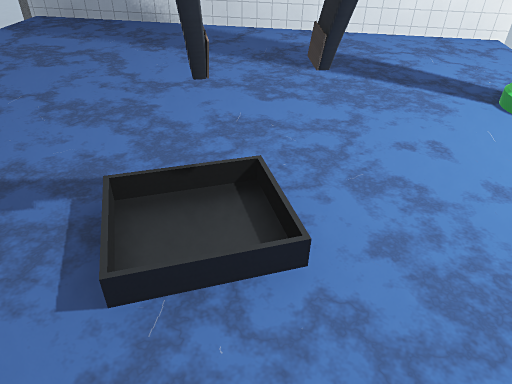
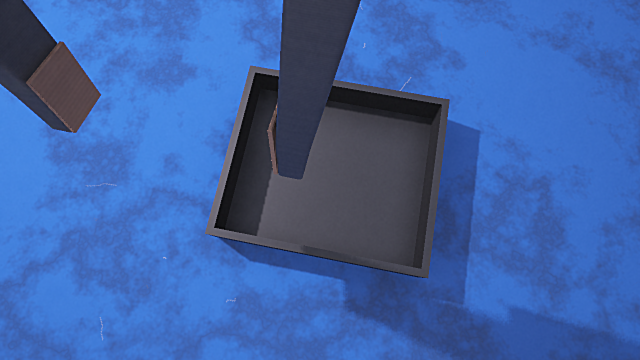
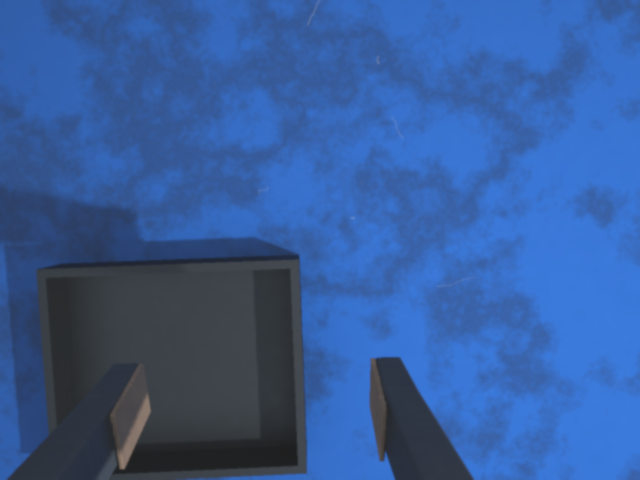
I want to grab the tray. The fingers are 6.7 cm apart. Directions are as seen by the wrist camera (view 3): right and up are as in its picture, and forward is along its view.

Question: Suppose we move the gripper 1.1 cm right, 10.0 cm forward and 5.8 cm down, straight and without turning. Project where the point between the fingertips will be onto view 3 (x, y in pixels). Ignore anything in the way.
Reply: (306, 442)

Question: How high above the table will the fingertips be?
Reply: 0.8 cm

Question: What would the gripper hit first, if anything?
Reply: The tray

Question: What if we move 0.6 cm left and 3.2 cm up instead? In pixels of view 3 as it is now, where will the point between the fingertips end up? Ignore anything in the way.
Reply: (239, 279)

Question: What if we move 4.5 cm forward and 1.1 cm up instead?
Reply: (273, 322)
